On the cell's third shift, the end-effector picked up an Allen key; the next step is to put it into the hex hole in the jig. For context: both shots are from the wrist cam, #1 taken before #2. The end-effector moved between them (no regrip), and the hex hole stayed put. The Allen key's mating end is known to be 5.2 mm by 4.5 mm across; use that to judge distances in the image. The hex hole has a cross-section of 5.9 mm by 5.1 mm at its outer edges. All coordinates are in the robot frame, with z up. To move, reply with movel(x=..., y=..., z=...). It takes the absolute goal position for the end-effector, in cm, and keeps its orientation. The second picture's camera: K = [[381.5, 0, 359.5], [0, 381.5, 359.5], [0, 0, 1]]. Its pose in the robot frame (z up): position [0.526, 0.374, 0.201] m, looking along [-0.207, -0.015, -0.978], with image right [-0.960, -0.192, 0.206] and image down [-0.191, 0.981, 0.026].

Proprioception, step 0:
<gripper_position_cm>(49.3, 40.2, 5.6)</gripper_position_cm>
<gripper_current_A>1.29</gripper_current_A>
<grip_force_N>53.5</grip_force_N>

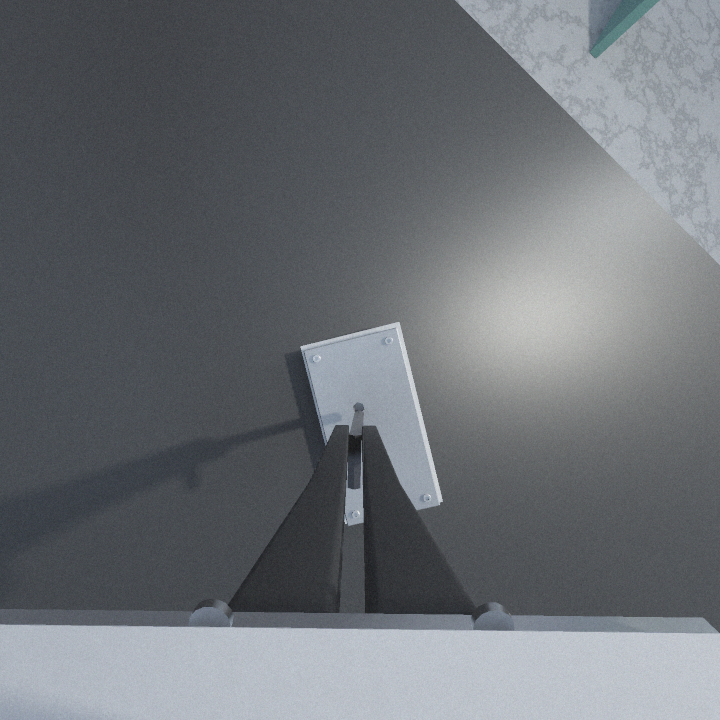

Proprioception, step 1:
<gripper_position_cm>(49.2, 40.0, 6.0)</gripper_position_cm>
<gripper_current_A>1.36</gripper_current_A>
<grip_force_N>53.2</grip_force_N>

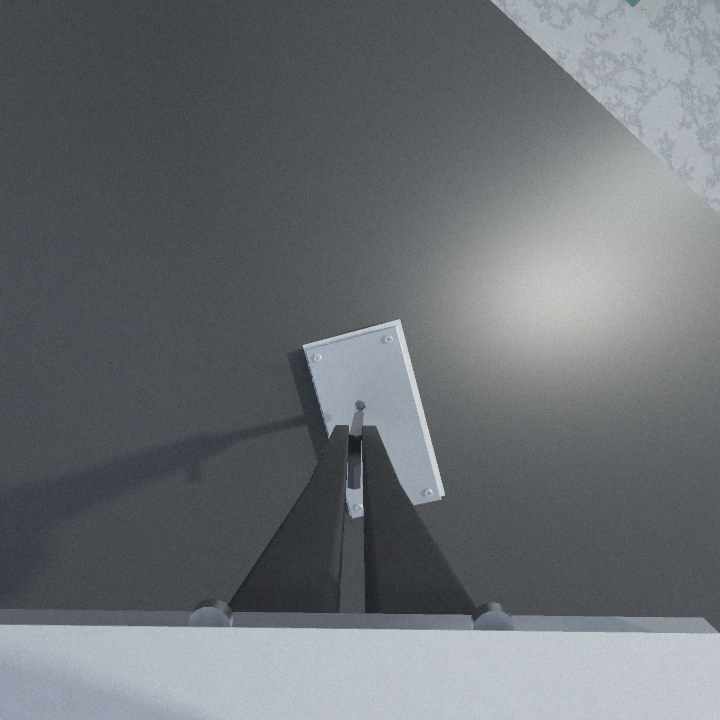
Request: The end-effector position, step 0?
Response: (49.3, 40.2, 5.6)
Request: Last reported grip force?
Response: 53.2 N
